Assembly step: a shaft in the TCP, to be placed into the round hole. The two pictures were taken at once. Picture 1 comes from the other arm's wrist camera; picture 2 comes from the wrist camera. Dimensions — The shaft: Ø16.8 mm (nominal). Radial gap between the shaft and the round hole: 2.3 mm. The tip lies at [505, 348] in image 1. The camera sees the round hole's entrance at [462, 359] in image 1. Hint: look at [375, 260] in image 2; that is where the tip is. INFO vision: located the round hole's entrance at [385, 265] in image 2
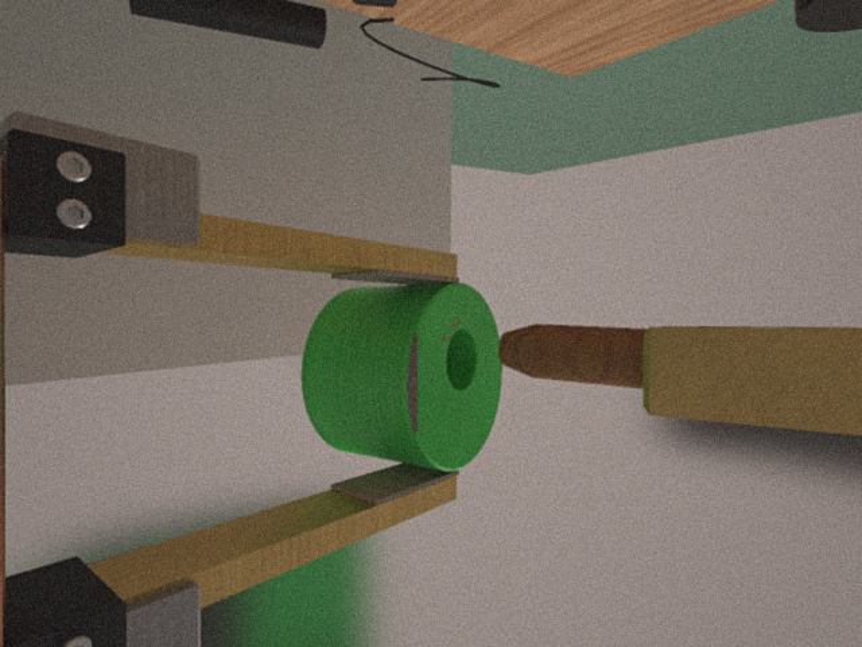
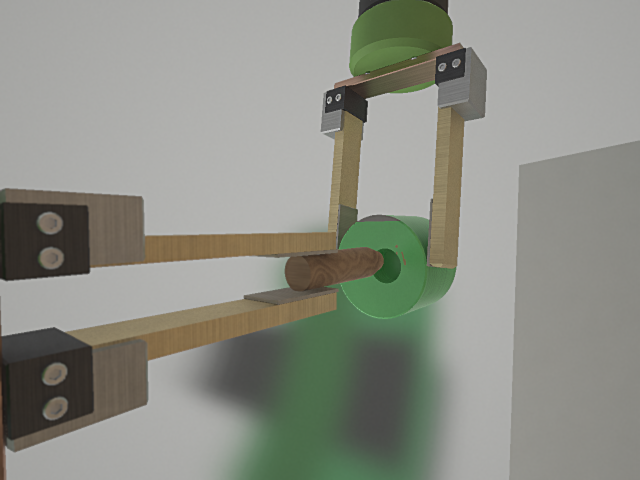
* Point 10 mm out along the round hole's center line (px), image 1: [488, 360]
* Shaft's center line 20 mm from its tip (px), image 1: [567, 353]
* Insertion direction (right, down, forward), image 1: [-0.84, 0.00, 0.54]
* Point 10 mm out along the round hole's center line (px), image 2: [376, 267]
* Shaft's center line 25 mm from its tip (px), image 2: [348, 264]
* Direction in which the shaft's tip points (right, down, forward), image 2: [0.67, -0.05, 0.74]
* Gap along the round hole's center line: 1.85 cm
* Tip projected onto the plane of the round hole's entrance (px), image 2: [392, 258]
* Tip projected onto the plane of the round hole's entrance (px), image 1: [455, 346]
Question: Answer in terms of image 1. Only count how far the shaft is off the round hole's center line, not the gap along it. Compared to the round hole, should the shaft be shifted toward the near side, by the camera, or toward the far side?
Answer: Toward the far side, 5.3 mm.
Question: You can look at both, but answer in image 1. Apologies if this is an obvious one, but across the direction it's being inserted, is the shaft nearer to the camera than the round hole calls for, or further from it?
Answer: nearer
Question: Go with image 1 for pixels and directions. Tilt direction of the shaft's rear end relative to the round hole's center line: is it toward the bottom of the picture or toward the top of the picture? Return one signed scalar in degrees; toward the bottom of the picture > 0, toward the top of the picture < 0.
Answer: 2
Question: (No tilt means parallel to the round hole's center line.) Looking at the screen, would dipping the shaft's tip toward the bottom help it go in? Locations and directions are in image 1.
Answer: Yes
